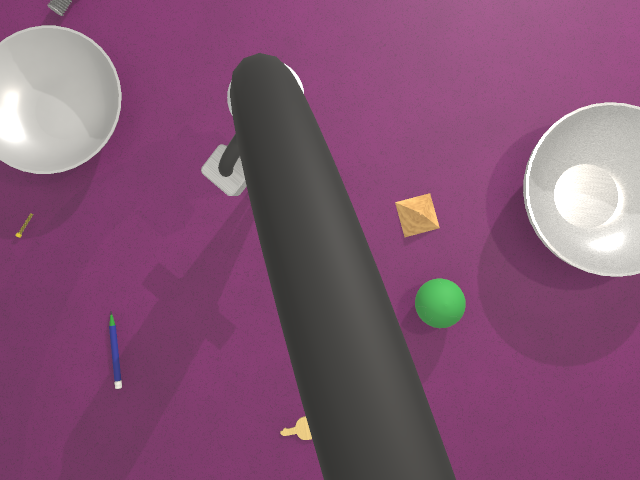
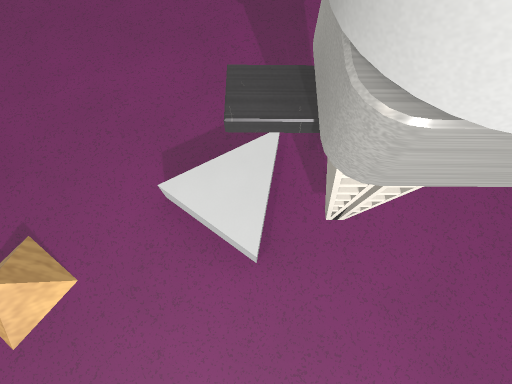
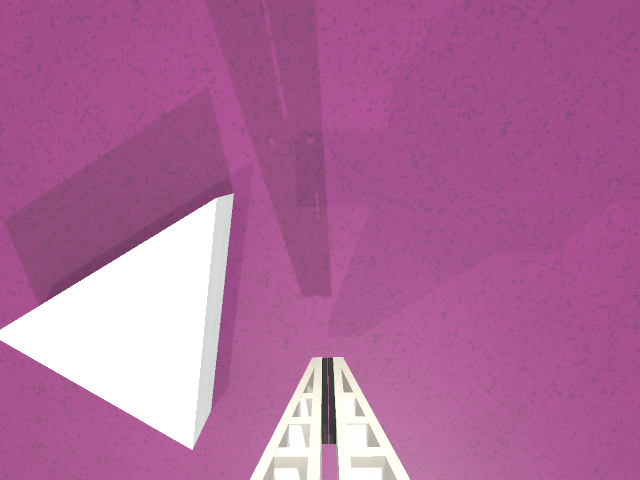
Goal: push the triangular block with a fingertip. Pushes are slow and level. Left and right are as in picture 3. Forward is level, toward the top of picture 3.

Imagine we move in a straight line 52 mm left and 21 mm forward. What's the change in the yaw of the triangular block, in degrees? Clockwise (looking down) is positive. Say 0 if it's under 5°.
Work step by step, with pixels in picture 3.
The push goes from [327, 365] to [163, 303].
In picture 3, it goes mostly left.
The center of mass is at [147, 320]. Projected to the push's height, it's at [142, 325].
The push's line passes above the center of mass.
Pushing left, above the center of mass, turns it counterclockwise.
Answer: -18

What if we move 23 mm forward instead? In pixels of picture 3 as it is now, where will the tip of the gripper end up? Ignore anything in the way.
[328, 298]

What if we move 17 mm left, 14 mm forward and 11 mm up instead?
[267, 341]
